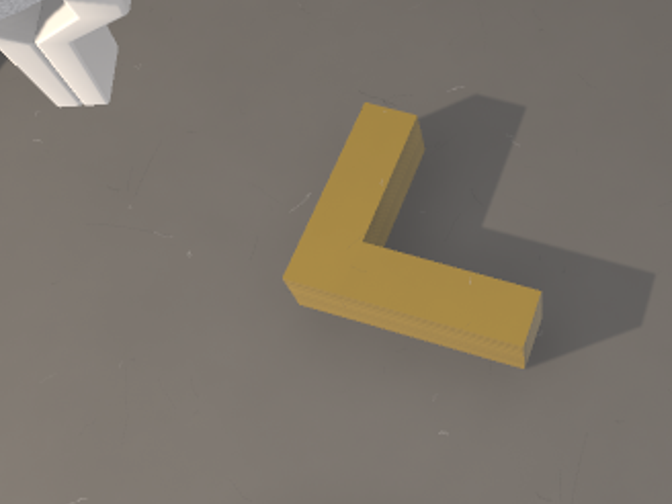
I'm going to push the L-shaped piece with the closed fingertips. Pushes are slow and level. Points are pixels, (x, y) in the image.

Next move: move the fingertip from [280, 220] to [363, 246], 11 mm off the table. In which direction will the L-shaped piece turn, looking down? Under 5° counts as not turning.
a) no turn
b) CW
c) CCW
a
